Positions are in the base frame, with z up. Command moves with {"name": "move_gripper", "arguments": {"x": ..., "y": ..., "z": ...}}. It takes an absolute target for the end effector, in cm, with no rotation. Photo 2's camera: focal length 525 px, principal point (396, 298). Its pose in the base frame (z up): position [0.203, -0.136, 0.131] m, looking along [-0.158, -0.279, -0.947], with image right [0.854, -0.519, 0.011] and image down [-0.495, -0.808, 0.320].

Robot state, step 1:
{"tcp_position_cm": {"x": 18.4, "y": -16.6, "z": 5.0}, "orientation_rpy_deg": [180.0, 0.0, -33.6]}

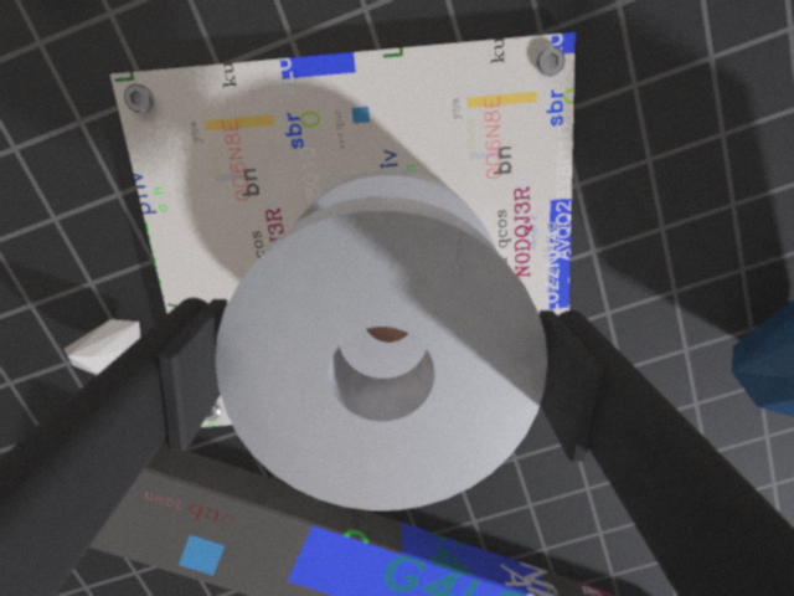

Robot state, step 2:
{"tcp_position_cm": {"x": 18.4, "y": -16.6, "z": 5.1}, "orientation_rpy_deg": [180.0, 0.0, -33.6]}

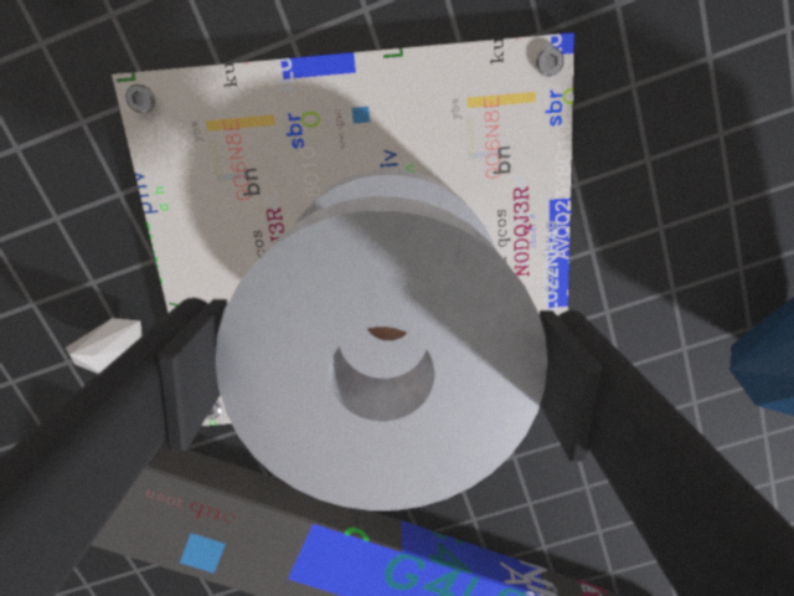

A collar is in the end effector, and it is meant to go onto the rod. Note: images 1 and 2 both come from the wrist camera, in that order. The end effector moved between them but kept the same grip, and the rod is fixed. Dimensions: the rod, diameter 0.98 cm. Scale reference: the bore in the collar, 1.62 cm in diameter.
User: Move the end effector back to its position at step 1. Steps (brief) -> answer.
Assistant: Now at {"x": 18.4, "y": -16.6, "z": 5.1}
Move by {"x": 0.0, "y": 0.0, "z": -0.1}
x: 18.4 + 0.0 = 18.4
y: -16.6 + 0.0 = -16.6
z: 5.1 - 0.1 = 5.0
=> {"name": "move_gripper", "arguments": {"x": 18.4, "y": -16.6, "z": 5.0}}

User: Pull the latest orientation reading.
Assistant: [180.0, 0.0, -33.6]

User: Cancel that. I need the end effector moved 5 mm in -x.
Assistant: {"name": "move_gripper", "arguments": {"x": 17.9, "y": -16.6, "z": 5.1}}
